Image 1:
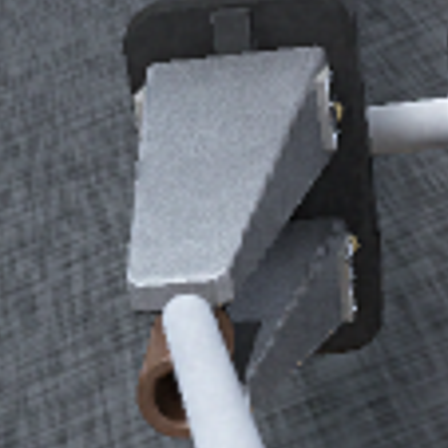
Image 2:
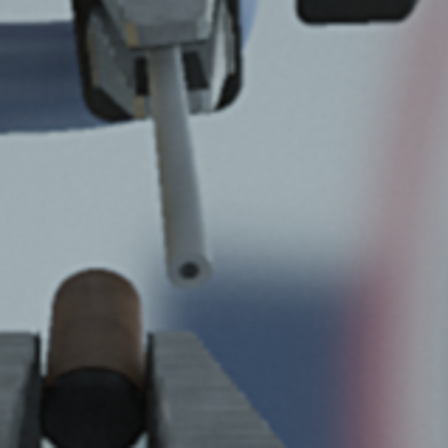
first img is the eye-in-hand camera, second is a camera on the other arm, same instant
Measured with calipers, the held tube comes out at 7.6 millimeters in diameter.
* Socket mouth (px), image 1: (182, 398)
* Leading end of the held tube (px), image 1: (187, 318)
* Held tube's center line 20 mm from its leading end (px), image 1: (202, 365)
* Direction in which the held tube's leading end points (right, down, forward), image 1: [-0.20, -0.37, 0.91]
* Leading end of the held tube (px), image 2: (189, 271)
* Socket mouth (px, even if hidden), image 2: (96, 306)
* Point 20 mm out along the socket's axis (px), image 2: (98, 251)
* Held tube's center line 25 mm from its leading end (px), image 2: (179, 189)
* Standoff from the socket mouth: 5.7 mm
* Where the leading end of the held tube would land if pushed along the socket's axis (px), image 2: (191, 287)
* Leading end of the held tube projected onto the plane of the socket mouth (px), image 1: (189, 306)

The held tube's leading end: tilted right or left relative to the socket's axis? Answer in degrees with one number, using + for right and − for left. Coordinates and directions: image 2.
0

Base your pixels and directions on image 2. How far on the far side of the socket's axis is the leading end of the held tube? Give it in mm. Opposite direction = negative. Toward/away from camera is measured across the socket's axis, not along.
-2.6

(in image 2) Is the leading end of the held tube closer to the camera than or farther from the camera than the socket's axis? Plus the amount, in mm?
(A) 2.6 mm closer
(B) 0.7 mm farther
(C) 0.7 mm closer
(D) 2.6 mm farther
A

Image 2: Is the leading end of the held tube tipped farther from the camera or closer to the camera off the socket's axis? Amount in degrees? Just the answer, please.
9° farther

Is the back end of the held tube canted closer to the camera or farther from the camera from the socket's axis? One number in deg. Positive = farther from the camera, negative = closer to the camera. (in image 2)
-9
